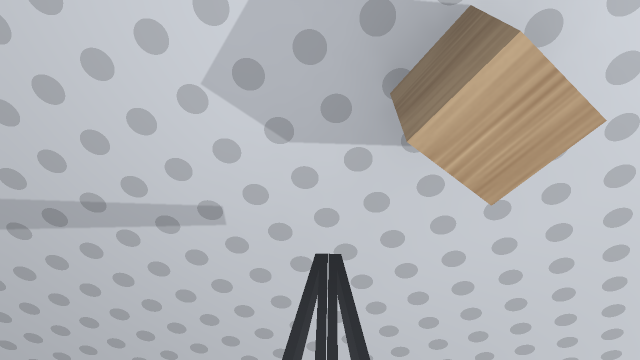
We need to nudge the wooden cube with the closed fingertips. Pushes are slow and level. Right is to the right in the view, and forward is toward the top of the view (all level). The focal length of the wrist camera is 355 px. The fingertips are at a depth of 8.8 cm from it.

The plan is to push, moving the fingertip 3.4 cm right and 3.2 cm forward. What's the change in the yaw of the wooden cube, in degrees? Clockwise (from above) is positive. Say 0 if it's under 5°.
-36
